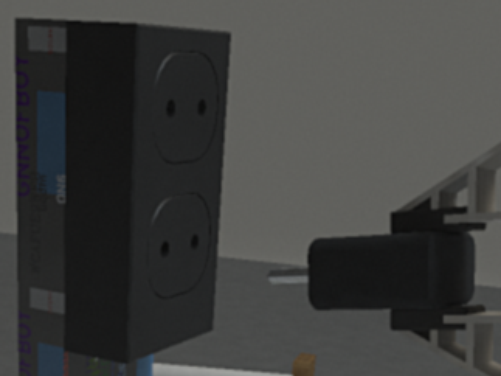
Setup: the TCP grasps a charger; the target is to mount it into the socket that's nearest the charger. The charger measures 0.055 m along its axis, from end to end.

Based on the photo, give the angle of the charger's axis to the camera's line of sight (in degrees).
61°

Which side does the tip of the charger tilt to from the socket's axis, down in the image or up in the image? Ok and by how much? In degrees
down, 9°

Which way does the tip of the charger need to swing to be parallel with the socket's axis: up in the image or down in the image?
up

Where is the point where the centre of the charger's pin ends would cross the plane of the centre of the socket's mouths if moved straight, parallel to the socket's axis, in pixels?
(186, 259)

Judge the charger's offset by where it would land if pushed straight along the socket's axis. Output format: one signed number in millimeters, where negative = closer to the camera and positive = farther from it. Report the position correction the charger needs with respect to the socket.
-5

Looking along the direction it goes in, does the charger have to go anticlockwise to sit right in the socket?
Yes

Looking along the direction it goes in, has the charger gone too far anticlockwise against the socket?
No

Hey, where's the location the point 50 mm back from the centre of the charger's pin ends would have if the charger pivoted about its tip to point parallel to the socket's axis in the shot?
(441, 299)

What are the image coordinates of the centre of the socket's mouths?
(180, 245)

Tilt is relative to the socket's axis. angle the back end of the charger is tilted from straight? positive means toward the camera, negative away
+6°

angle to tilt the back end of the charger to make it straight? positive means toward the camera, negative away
-6°

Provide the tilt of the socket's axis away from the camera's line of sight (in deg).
60°

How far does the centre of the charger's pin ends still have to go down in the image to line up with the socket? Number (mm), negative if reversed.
-4

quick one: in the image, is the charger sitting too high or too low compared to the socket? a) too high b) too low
b

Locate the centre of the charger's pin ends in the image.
(285, 275)

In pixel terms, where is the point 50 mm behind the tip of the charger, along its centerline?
(439, 269)

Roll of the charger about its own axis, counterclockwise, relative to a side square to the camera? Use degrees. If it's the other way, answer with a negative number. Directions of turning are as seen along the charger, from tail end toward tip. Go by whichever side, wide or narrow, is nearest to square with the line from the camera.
1

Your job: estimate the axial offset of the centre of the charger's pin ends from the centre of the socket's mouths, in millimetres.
36 mm
